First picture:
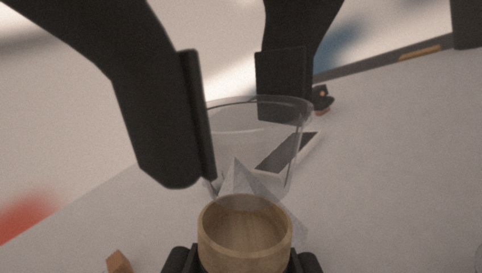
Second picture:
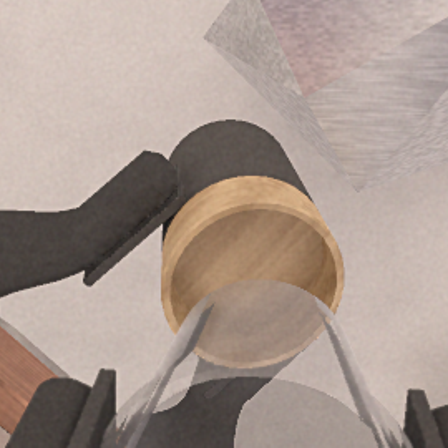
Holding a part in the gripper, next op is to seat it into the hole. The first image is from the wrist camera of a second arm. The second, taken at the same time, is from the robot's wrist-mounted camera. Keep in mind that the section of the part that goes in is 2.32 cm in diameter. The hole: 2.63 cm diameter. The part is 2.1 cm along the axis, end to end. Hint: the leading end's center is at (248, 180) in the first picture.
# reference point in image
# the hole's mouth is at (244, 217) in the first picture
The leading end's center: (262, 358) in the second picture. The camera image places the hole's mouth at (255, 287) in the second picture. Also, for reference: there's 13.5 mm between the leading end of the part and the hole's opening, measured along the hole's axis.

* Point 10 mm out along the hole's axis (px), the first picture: (246, 188)
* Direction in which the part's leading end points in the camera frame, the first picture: [0.10, 0.92, 0.39]
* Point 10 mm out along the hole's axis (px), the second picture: (266, 330)
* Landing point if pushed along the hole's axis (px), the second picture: (248, 297)
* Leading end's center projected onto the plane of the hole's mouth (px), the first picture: (246, 221)
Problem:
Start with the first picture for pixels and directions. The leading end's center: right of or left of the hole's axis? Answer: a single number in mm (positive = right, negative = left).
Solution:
0.6
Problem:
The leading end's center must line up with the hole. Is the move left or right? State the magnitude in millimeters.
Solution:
0.6 mm left
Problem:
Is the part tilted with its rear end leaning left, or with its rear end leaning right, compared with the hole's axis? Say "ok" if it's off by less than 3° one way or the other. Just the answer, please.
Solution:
Left
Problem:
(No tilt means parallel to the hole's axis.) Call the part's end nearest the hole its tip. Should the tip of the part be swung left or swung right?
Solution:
It should be swung left.
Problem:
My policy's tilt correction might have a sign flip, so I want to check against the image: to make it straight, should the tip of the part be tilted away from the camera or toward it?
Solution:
The tip should be tilted toward the camera.
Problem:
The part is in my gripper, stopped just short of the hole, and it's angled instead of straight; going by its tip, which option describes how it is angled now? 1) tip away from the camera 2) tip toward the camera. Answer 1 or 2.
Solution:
1
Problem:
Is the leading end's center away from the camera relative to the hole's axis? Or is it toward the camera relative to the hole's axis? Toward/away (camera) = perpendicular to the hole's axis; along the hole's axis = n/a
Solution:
Toward
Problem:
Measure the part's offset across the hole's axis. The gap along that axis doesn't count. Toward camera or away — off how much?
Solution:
1.8 mm toward the camera.
